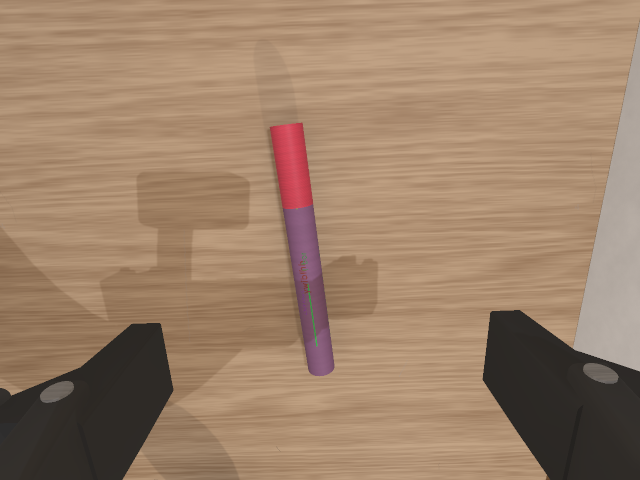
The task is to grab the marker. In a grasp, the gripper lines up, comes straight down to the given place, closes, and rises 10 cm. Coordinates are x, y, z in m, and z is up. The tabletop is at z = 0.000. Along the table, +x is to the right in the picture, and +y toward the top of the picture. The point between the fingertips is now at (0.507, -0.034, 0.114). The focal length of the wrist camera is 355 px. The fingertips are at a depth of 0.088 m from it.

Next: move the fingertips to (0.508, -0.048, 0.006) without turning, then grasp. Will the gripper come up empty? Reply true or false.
false

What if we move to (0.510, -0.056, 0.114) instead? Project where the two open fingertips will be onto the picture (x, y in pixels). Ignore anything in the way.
(188, 428) and (485, 418)

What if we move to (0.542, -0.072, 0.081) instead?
(310, 389) and (525, 382)
